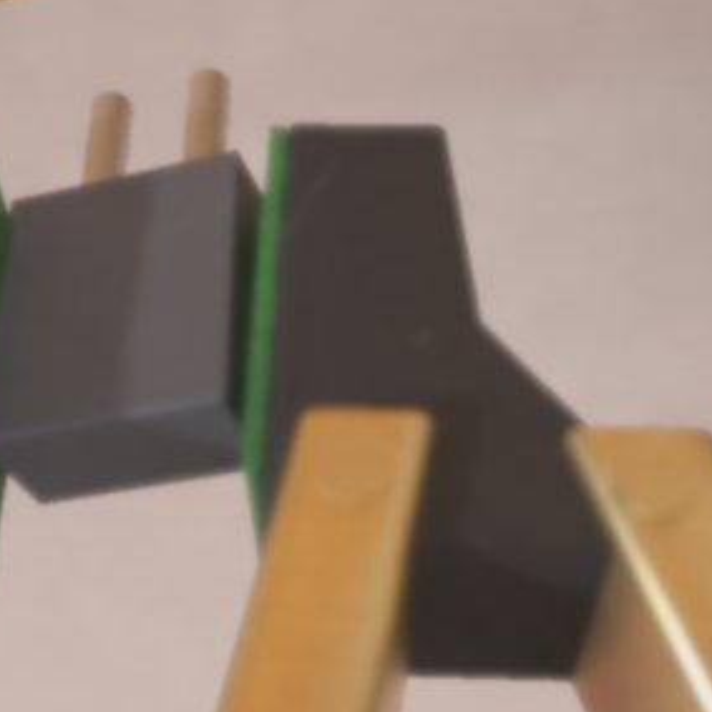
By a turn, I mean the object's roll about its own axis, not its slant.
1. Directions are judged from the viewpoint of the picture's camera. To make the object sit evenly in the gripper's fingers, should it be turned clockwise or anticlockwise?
clockwise
